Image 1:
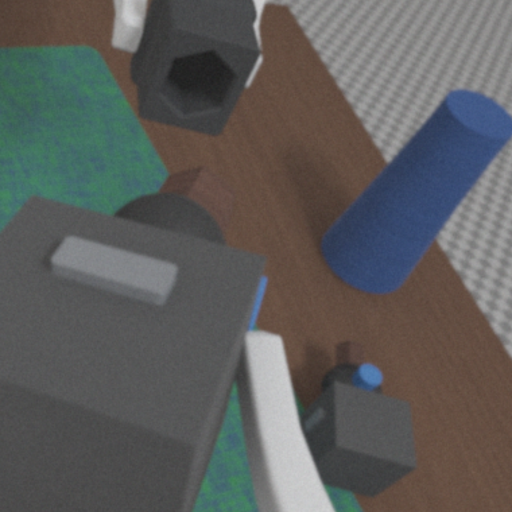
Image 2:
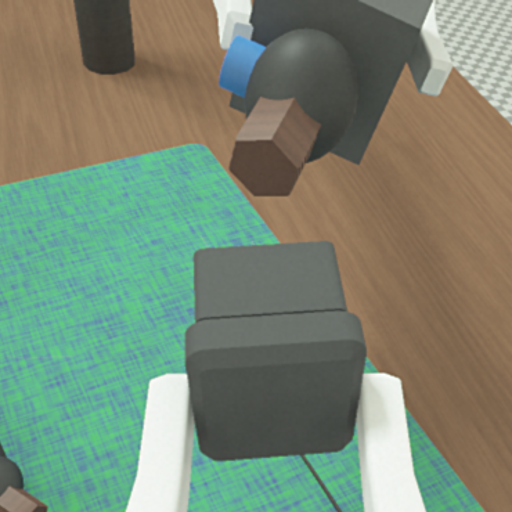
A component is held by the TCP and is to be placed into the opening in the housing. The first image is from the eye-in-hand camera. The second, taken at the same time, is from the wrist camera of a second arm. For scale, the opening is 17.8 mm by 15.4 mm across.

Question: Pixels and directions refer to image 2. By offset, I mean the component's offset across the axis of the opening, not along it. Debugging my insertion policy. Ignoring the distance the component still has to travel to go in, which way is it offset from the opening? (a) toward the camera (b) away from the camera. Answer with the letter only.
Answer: b
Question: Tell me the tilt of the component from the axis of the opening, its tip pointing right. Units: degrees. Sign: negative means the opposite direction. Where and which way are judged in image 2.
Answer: -24
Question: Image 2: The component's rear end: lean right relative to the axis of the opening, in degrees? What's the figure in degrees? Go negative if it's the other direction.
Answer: 24
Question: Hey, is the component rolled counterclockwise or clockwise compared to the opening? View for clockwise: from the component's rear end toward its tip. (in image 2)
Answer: Counterclockwise
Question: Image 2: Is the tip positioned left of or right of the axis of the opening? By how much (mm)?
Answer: 2.3 mm right
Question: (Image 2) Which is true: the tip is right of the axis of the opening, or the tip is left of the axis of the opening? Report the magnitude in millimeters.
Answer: 2.3 mm right
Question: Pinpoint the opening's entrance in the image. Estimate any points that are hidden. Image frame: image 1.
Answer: [197, 86]
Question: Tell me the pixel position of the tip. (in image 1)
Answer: [199, 198]
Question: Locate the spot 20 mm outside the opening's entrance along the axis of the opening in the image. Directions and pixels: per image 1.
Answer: [205, 138]
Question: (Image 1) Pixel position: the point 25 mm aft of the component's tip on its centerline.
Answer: [161, 270]
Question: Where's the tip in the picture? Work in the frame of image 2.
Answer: [262, 169]
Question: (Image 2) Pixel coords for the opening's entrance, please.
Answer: [265, 298]
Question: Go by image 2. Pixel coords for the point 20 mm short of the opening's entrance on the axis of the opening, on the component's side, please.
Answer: [256, 221]
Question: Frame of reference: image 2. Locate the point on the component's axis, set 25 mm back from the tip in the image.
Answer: [298, 102]
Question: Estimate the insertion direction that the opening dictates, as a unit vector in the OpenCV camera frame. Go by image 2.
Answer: [0.09, 0.79, -0.61]
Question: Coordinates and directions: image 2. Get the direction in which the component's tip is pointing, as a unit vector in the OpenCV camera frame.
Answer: [-0.32, 0.76, -0.56]
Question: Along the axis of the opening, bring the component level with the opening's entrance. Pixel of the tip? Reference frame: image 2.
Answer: [279, 304]
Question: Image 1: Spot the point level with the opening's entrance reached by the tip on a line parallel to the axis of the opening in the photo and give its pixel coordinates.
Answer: [185, 89]
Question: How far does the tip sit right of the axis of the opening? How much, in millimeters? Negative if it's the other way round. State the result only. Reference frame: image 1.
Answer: -3.0
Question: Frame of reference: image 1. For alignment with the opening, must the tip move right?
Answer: Yes
